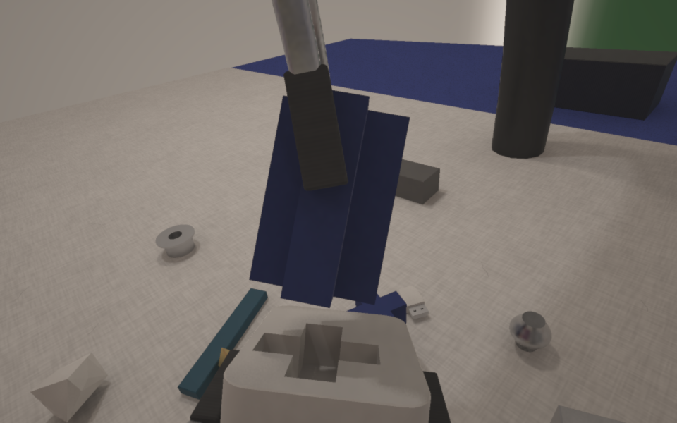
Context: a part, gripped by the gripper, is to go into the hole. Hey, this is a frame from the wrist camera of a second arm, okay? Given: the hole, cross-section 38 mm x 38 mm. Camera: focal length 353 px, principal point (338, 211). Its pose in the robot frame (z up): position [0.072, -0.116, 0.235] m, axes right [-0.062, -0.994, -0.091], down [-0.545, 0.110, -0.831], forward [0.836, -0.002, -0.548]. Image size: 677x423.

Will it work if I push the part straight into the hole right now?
No. Tilt the part's rear end 6° left and 2° toward the camera, pivoting on its leading end. Shift the part 3.0 mm right and 0.9 mm toward the camera. Then push it straight in.
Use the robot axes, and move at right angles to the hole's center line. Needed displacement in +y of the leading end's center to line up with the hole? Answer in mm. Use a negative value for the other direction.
-2.9
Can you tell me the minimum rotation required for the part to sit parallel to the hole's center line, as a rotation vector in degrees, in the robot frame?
[-5, -2, 2]
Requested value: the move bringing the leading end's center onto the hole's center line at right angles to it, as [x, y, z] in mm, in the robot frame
[-1.0, -2.9, -0.1]
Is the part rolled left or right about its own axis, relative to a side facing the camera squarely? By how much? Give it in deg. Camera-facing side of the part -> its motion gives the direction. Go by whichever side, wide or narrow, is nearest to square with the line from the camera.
Left, 5°
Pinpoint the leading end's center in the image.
(313, 287)
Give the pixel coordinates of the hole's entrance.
(318, 347)
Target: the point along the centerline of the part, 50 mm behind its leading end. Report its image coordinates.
(343, 129)
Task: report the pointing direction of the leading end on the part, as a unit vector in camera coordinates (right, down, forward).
[-0.18, 0.98, 0.01]
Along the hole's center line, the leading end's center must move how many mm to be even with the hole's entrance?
18.7 mm
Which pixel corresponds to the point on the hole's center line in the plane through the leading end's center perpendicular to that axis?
(323, 288)
